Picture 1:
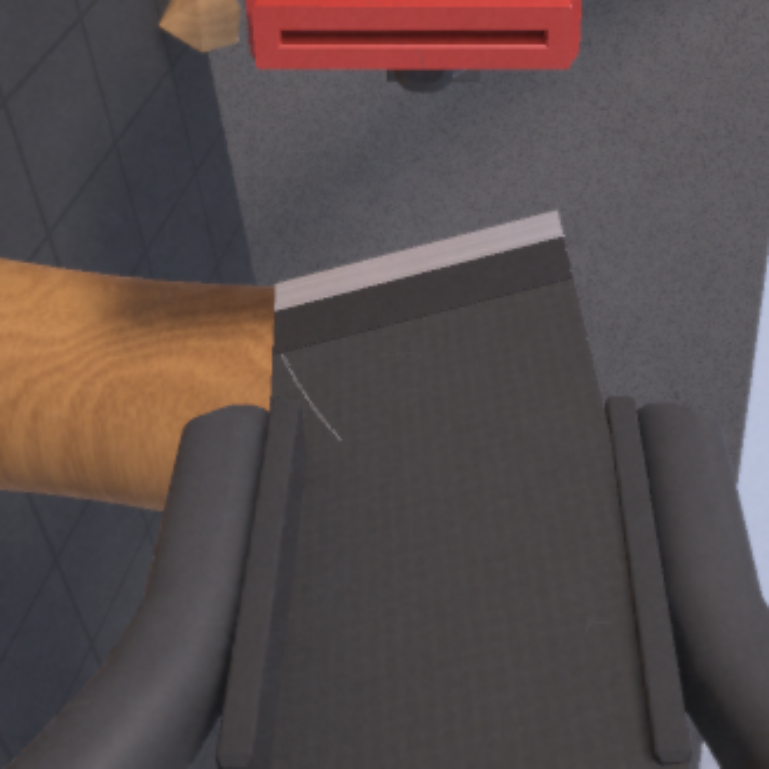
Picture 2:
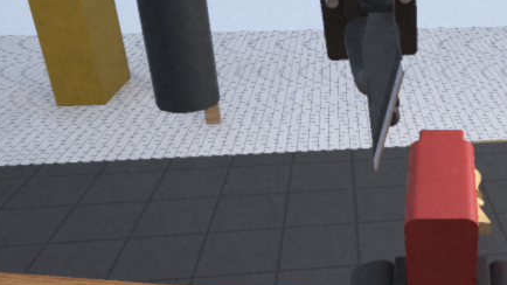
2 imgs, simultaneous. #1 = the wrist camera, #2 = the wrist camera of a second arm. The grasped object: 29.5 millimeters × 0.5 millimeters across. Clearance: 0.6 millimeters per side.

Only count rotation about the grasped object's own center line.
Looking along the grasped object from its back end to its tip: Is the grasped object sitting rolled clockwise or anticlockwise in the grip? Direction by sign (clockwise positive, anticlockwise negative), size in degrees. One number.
-15.2
